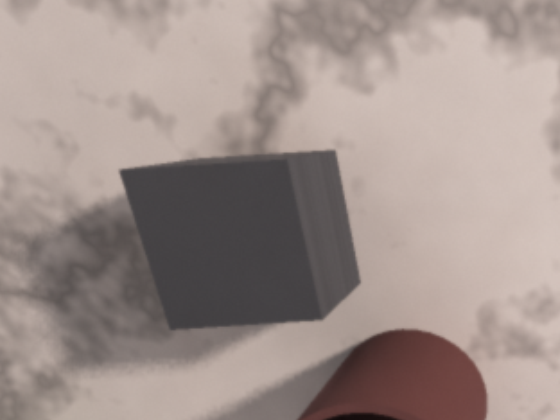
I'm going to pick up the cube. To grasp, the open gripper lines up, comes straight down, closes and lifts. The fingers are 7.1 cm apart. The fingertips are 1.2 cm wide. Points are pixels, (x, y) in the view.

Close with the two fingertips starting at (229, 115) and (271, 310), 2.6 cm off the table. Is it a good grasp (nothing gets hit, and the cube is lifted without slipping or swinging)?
Yes.
